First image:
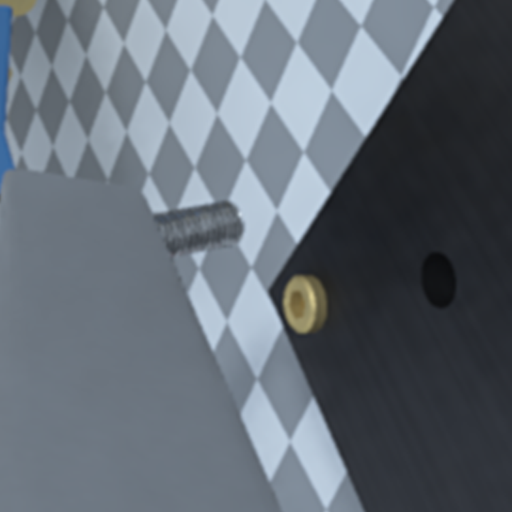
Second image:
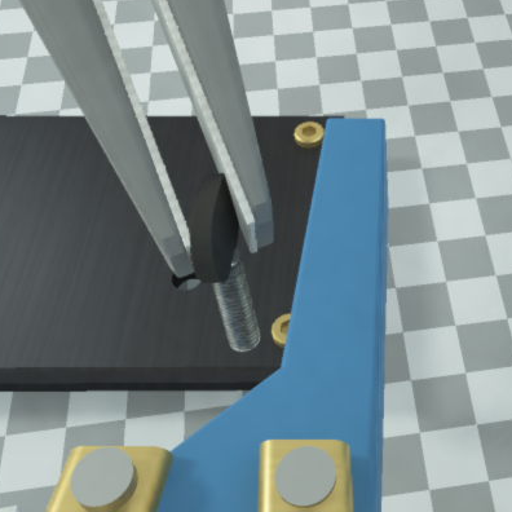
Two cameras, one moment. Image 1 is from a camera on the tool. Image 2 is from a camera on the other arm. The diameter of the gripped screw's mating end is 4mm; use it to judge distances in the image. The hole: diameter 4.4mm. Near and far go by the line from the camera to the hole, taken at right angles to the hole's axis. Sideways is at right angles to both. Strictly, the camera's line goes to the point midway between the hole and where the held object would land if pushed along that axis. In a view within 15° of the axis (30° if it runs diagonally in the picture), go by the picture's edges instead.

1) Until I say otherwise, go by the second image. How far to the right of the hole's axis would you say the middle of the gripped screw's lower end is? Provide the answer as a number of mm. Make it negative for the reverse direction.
4.7
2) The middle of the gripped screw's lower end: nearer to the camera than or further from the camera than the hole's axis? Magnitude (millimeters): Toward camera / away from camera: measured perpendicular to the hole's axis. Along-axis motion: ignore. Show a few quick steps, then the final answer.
The second image: tip at [244, 340], hole at [187, 277]
The first image: tip at [230, 222], hole at [438, 280]
Let g be the gap along the axis, d the offset away from the second image's camera, and s the offset to the right in the second image
s ≈ 4.7 mm
In the second image it looks -9.9 mm out along the axis: 0.6 g + 0.8 d - 0.02 s = -9.9
In the first image it looks 17.6 mm out along the axis: 0.78 g - 0.53 d + 0.34 s = 17.6
Solving: g = 8.1 mm, d = -18.3 mm
So: nearer, 18.3 mm
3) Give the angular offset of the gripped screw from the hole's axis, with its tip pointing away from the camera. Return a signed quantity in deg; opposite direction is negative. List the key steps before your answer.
If it were straight, the gripped screw would be seen about 32° from end-on
It's seen about 43° from end-on
Its rear end leans 43 - 32 = 11° further from the camera, so its tip points nearer to the camera
So: -11
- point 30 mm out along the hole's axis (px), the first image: [99, 298]
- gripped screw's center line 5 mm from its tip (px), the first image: [187, 230]
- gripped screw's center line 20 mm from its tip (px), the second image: [213, 220]
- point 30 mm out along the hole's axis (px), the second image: [137, 132]
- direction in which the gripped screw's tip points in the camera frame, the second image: [0.05, 0.78, 0.62]
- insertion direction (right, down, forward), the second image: [-0.01, 0.65, 0.76]
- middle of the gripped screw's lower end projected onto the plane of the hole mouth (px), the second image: [253, 370]
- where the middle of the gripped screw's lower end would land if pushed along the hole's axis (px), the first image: [306, 220]
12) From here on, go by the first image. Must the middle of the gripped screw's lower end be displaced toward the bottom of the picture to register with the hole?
yes
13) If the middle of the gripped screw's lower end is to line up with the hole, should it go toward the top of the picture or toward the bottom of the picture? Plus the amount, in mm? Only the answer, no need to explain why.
down, 5.3 mm
